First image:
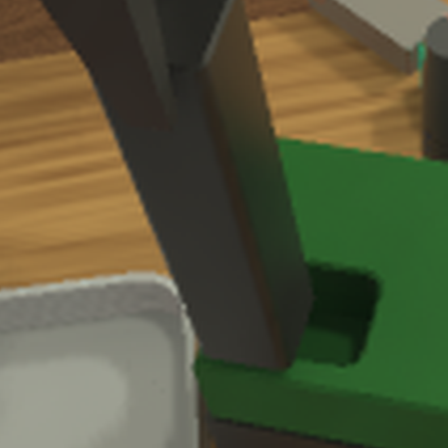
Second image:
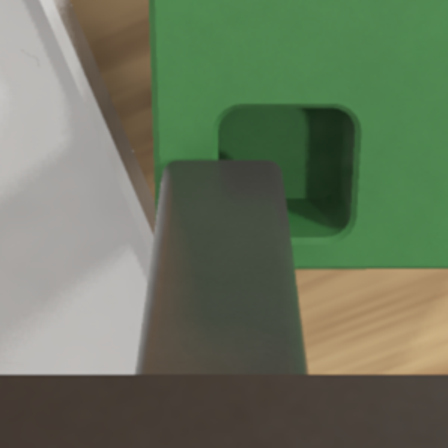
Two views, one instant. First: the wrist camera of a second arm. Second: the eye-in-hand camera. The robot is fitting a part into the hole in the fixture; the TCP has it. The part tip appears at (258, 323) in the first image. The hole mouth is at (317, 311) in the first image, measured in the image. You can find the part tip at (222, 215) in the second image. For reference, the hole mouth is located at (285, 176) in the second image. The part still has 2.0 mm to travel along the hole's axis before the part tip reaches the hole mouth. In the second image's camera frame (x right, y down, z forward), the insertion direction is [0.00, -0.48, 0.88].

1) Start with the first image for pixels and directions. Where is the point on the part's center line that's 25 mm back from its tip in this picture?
(238, 262)
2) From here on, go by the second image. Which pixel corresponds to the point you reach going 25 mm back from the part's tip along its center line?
(222, 272)
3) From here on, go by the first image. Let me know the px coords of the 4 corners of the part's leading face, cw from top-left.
(229, 279), (313, 293), (288, 370), (202, 354)
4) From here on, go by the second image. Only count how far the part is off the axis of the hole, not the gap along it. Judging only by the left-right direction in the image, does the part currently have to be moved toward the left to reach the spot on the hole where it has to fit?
No
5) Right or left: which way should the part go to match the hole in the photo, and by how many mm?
Right, 11.9 mm
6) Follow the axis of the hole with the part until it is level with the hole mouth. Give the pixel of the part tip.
(222, 211)
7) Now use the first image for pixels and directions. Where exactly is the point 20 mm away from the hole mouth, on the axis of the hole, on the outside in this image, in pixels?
(306, 262)
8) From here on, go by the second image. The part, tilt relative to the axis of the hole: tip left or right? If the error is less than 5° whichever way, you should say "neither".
neither
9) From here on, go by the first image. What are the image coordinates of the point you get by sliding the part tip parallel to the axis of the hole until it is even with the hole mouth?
(259, 328)
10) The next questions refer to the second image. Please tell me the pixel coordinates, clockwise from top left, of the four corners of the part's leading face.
(166, 162), (278, 162), (275, 265), (169, 265)
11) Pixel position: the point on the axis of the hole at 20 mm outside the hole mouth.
(291, 216)
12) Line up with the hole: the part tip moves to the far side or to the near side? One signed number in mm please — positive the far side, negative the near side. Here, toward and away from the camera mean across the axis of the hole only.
-5.7
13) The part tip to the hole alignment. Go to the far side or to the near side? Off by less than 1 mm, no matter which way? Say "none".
near side
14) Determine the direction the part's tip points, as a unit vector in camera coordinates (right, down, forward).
[0.00, -0.49, 0.87]
